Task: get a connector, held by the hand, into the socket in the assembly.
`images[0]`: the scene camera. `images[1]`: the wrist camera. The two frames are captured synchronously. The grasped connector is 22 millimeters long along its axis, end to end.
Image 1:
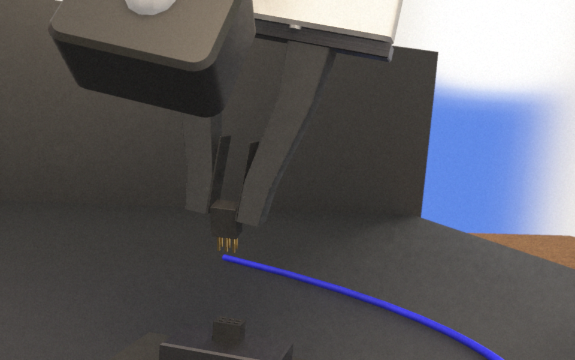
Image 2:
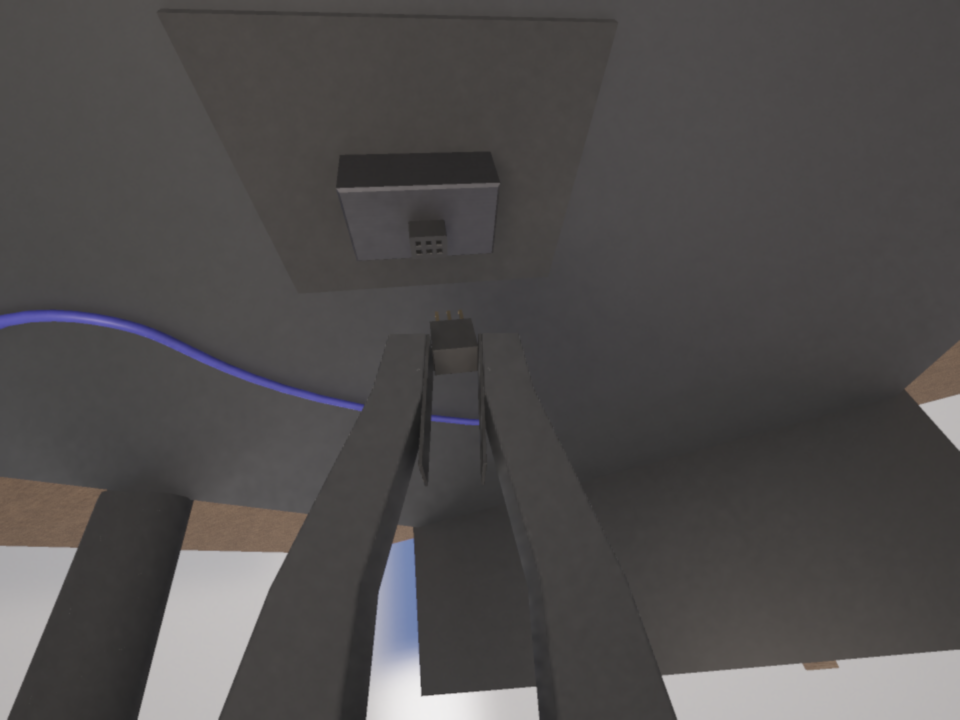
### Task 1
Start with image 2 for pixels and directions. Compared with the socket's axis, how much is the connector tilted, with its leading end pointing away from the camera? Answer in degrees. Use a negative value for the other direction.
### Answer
+19

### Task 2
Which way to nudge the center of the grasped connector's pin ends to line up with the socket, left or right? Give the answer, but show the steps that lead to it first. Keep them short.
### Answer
Leading end at (448, 317), socket at (429, 247)
Gap along the axis ≈ 31.8 mm
Pushed straight in, it lands at (439, 247)
Its miss has a component of 10.4 px right
Scale that way ≈ 2.9 px/mm
Offset = 10.4 / 2.9 = 3.6 mm
Answer: left

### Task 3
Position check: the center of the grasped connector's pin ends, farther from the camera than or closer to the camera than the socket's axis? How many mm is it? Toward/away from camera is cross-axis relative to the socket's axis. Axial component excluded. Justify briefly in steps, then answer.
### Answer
Image 2: leading end at (448, 317), socket at (429, 247)
Image 1: leading end at (227, 249), socket at (229, 320)
Let g be the gap along the axis, d the offset away from image 2's camera, and s the offset to the right in image 2
s ≈ 3.6 mm
In image 2 it looks 20.3 mm out along the axis: 0.63 g + 0.77 d - 0.02 s = 20.3
In image 1 it looks 30.5 mm out along the axis: 0.95 g + 0.31 d + 0.08 s = 30.5
Solving: g = 31.6 mm, d = 0.6 mm
Answer: 0.6 mm farther

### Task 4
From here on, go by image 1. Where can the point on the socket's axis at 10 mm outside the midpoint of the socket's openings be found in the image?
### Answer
(231, 298)

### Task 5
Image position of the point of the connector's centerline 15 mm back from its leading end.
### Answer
(226, 219)

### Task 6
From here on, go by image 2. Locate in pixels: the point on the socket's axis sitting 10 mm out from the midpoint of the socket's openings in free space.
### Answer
(431, 267)

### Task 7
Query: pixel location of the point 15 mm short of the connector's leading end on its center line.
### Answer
(453, 345)

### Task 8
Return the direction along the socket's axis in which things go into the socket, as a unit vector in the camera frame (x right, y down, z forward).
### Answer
[-0.15, -0.83, 0.54]

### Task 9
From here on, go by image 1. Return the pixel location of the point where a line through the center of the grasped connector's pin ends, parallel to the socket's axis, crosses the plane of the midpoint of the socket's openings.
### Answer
(222, 319)

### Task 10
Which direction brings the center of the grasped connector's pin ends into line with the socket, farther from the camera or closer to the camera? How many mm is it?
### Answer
1.2 mm closer

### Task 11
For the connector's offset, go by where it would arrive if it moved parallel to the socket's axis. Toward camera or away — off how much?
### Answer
1.2 mm away from the camera.
